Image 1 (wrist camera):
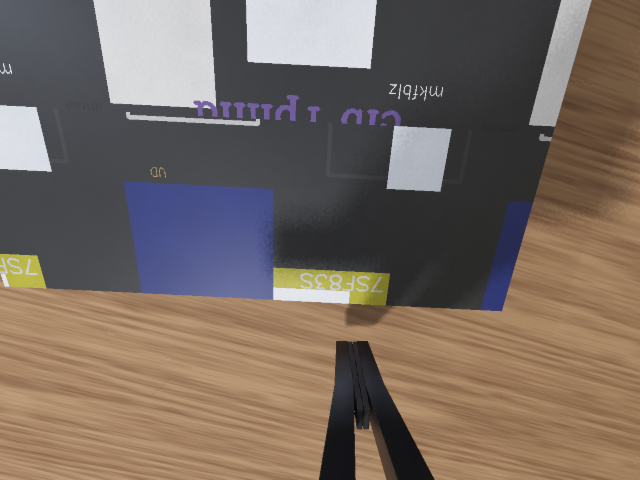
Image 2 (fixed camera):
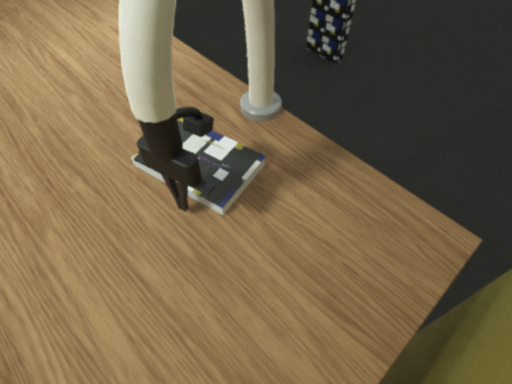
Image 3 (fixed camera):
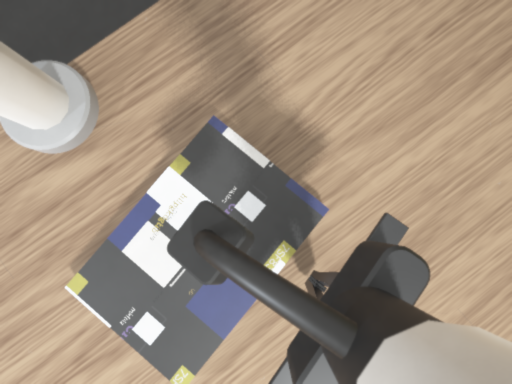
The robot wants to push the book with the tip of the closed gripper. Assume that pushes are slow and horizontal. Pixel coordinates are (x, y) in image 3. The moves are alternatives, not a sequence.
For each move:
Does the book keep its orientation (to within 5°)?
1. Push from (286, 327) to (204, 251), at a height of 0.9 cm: Yes.
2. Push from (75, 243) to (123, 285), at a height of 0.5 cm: No.
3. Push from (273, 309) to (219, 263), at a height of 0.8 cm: Yes.
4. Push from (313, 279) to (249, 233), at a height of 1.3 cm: No.
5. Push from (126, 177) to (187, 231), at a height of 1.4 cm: Yes.
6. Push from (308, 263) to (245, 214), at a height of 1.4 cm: No.
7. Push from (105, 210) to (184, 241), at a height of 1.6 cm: Yes.
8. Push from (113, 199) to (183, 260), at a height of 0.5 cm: No.
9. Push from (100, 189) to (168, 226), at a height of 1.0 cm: Yes.
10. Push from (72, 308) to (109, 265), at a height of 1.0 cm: No.
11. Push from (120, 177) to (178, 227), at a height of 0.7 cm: Yes.
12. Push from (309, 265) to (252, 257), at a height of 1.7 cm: Yes.
